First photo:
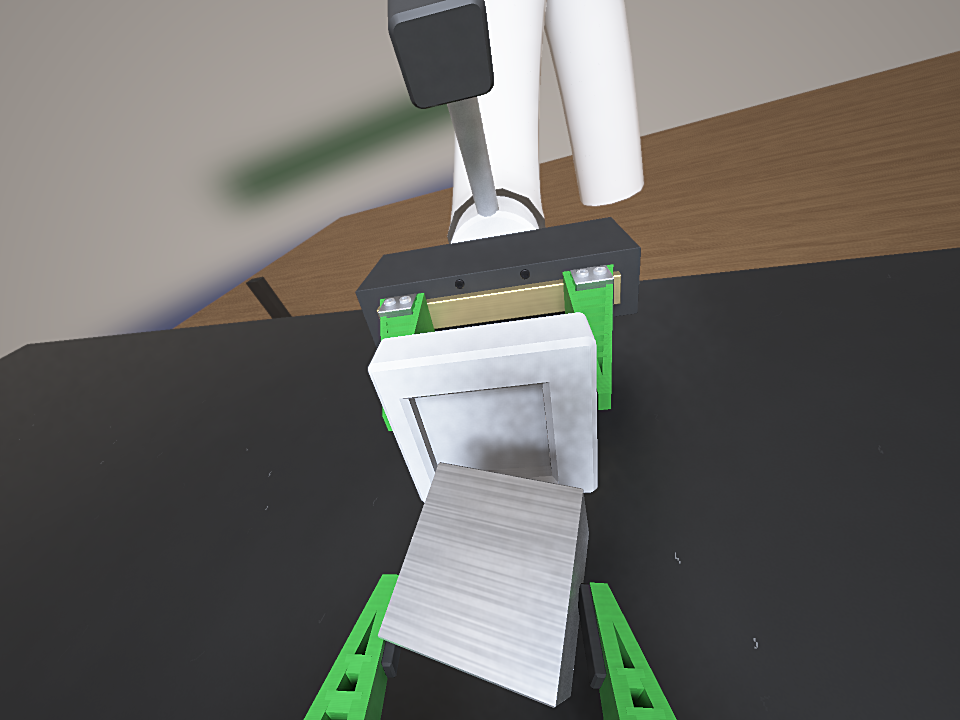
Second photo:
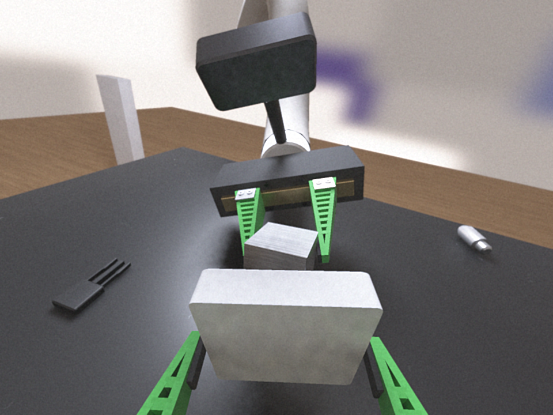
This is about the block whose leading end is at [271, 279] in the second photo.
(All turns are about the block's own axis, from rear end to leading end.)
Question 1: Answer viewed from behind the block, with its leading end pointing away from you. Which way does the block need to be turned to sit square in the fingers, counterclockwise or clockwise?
clockwise
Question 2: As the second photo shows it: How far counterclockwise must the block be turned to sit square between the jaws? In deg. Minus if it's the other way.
13
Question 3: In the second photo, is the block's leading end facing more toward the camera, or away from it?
toward
